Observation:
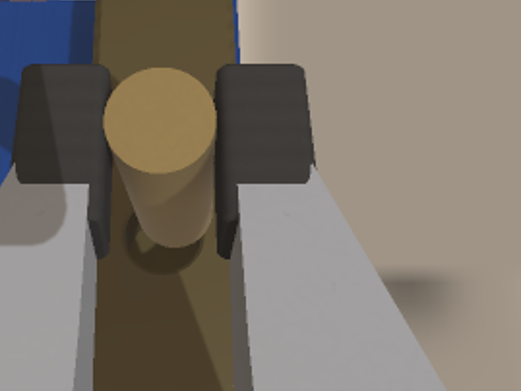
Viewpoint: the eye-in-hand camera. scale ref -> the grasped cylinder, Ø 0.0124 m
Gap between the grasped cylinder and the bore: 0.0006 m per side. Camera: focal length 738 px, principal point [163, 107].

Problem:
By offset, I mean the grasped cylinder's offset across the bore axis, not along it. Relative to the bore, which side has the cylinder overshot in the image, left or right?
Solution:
Right
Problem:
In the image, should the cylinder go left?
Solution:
Yes
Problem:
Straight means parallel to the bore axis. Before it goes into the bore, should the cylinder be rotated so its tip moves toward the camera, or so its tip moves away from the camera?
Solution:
It should be rotated so its tip moves toward the camera.
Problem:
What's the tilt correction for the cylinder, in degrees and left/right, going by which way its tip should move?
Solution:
2° left
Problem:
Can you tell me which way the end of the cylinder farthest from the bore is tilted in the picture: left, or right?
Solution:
Left
